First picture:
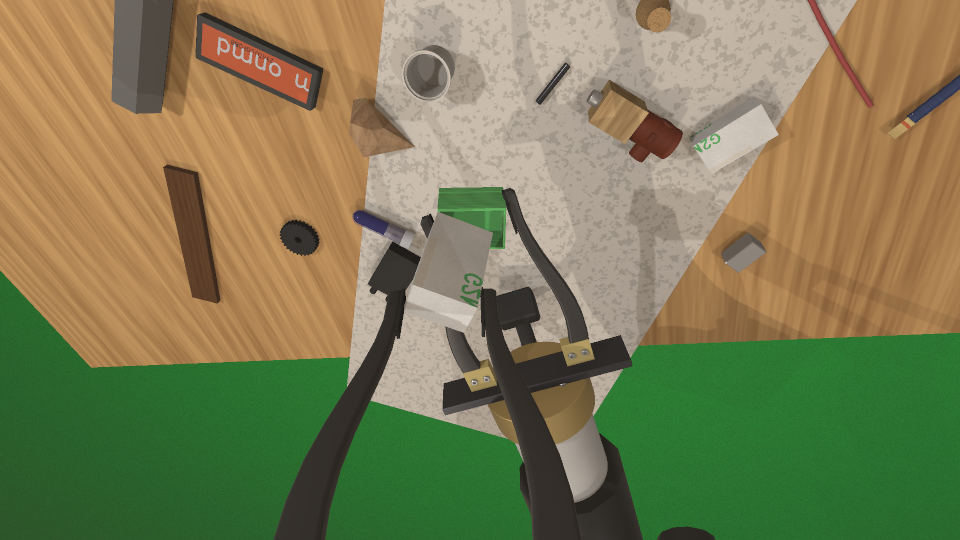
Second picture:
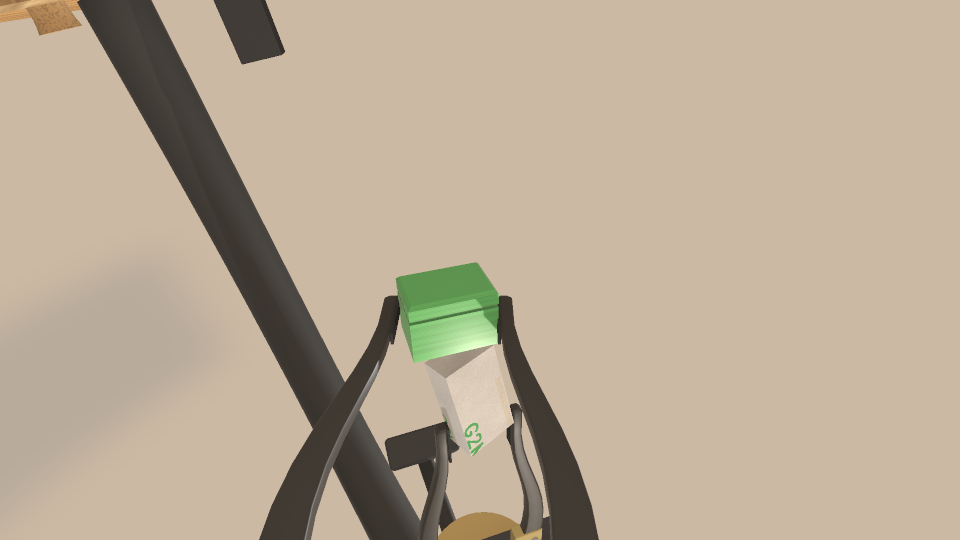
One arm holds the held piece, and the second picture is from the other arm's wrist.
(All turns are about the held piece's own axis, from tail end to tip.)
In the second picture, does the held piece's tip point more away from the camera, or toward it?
Toward
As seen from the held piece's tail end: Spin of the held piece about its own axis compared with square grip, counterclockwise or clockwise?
Clockwise
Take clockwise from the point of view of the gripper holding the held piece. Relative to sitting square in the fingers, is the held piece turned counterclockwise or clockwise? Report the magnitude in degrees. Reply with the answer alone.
20° clockwise
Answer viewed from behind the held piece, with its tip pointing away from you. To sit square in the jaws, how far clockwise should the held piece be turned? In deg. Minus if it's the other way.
-20
